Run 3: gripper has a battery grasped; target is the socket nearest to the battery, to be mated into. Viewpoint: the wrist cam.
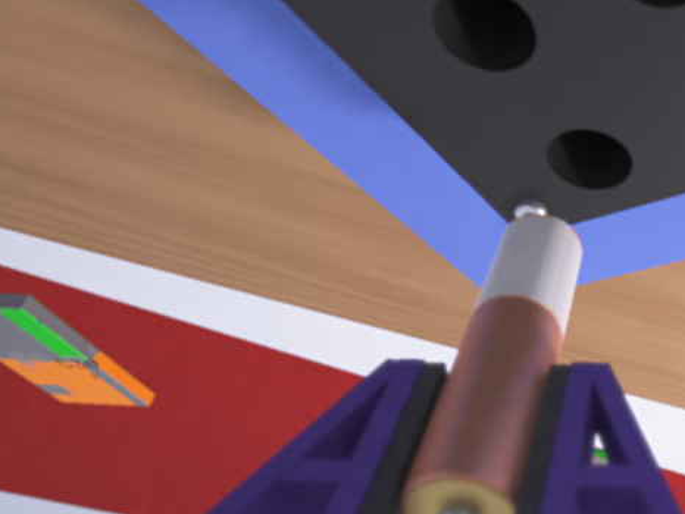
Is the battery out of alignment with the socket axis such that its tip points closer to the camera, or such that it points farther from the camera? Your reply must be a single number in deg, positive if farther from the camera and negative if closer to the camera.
21
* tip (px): [542, 246]
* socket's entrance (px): [589, 160]
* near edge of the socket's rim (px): [595, 130]
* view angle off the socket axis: 47°
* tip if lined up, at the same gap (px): [574, 248]
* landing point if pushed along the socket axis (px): [559, 159]
